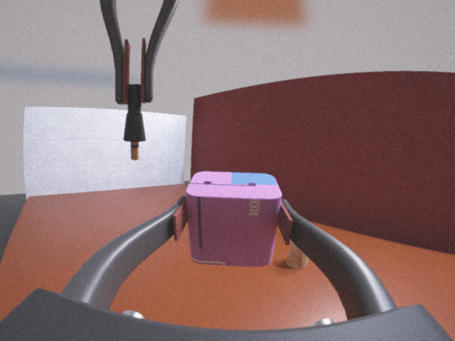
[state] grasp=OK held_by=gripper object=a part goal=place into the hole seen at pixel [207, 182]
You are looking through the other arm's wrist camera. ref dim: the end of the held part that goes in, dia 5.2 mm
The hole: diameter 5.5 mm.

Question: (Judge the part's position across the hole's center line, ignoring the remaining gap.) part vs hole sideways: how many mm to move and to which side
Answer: 44.4 mm, right
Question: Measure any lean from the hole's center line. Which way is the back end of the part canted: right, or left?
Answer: It's canted right.
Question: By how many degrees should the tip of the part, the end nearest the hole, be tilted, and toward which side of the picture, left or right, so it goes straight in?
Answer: 3.1° to the right
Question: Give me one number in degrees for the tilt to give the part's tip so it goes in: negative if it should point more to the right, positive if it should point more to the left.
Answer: -3.1°
